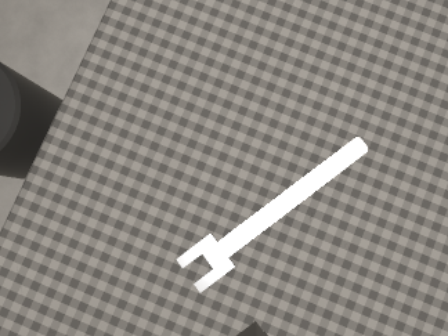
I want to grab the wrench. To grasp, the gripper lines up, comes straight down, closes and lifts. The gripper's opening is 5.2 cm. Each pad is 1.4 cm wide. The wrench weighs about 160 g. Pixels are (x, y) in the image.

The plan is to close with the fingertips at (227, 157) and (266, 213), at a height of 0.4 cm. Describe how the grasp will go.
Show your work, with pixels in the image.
Way in: a finger hits the wrench at (278, 219).
Answer: A finger hits the wrench on the way in.
